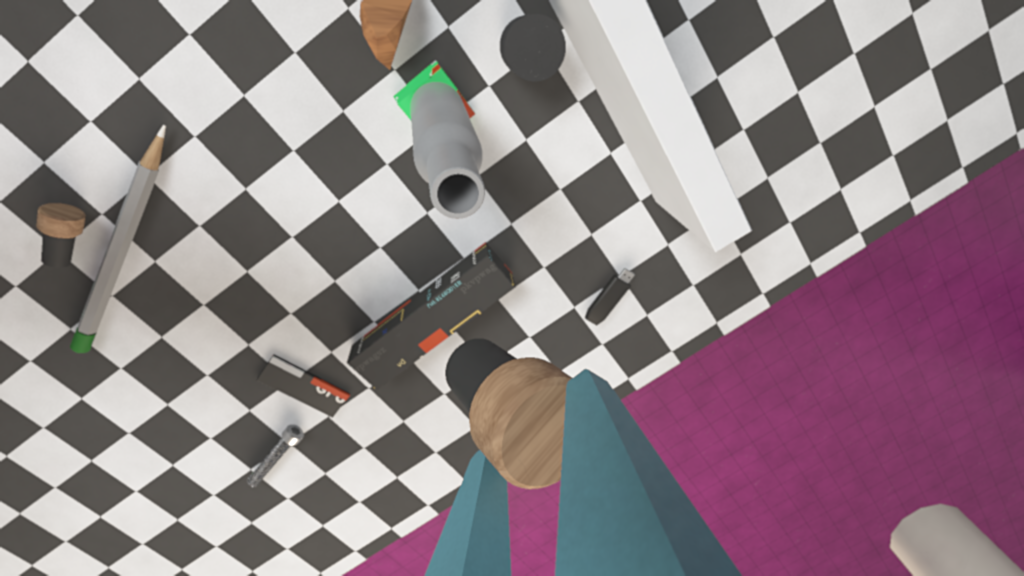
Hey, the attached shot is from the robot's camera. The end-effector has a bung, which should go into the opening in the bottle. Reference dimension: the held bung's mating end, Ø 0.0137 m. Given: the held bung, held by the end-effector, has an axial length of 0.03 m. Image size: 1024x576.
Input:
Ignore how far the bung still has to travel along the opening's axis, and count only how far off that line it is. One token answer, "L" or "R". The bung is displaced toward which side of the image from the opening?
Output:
L
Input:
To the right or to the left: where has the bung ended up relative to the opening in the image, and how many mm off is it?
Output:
To the left, 5 mm
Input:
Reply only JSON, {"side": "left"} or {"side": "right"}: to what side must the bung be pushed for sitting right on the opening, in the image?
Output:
{"side": "right"}
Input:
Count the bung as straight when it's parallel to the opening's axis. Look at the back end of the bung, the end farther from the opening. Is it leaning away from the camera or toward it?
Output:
Toward it
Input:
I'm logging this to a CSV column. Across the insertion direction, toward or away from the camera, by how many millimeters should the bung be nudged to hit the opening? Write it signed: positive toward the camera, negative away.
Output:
3
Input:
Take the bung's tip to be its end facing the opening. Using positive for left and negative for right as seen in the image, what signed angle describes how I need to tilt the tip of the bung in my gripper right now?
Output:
-19°
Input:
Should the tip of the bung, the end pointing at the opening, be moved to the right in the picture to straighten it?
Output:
Yes
